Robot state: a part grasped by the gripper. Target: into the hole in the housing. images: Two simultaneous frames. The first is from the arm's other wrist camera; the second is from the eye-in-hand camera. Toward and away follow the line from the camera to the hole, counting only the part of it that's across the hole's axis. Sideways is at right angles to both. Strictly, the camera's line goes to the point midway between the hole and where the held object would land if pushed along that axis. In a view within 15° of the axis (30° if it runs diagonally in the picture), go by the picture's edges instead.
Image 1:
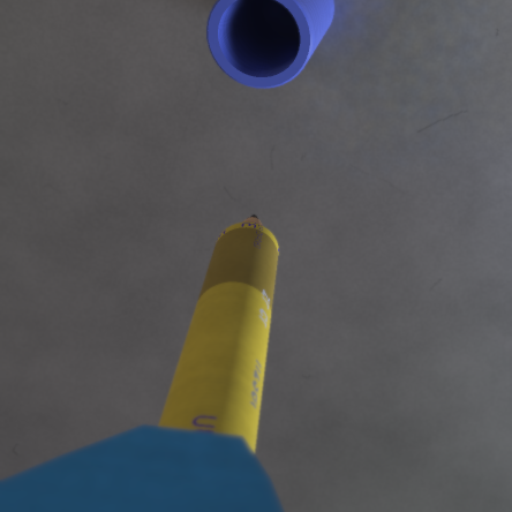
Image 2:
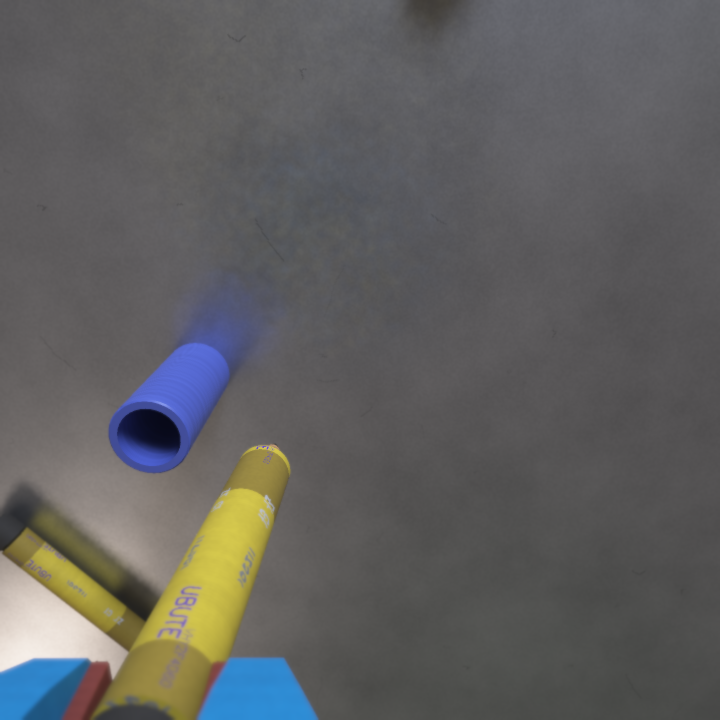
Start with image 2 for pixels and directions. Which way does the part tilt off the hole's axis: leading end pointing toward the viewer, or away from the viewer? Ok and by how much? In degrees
away, 4.9°
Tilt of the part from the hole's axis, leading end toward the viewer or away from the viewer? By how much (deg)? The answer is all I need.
away, 4.9°
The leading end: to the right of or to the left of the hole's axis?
right
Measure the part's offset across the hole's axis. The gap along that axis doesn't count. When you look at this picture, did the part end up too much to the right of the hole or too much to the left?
right
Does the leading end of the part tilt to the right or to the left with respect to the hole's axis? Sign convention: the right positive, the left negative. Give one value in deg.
4.1
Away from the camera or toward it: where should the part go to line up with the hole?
Away from it
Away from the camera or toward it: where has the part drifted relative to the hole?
Toward it
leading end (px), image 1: (254, 217)
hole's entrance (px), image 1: (259, 37)
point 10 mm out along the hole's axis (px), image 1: (248, 47)
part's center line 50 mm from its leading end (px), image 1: (217, 386)
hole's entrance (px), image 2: (149, 437)
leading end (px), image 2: (275, 445)
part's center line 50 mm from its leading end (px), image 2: (218, 571)
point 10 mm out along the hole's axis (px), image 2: (134, 457)
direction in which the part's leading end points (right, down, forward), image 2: [0.02, -0.22, 0.98]
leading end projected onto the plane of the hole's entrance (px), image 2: (280, 425)
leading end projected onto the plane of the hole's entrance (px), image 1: (264, 195)
